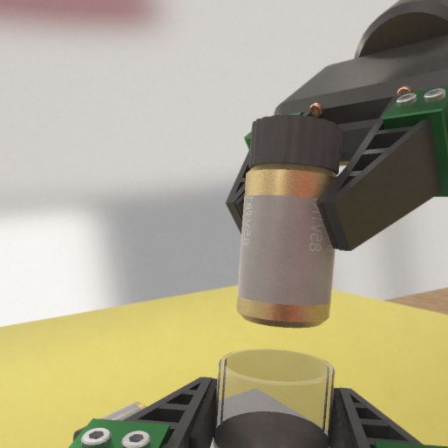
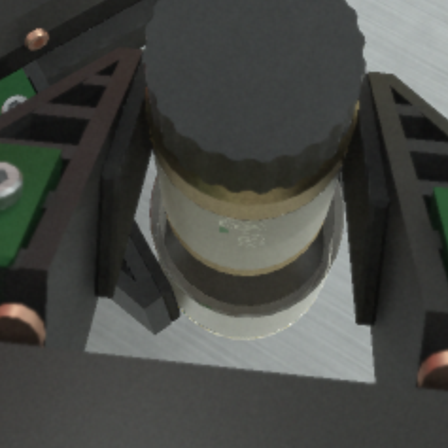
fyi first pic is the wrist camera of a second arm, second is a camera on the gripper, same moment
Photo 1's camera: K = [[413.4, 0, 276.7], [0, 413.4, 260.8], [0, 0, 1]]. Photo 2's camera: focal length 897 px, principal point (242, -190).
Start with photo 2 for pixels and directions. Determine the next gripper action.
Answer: It's lined up and straight, so push it straight in.
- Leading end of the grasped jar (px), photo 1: (282, 319)
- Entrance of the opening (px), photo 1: (276, 363)
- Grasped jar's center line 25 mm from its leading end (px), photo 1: (288, 233)
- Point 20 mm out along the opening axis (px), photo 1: (281, 296)
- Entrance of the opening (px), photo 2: (247, 206)
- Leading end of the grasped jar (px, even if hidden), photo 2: (245, 186)
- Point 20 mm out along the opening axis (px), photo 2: (250, 172)
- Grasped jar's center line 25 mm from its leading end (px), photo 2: (249, 135)
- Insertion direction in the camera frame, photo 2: [-0.02, 0.62, 0.79]
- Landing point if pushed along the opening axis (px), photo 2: (243, 208)
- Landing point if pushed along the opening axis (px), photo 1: (279, 363)

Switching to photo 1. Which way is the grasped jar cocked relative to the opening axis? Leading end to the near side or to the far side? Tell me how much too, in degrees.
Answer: 0 degrees
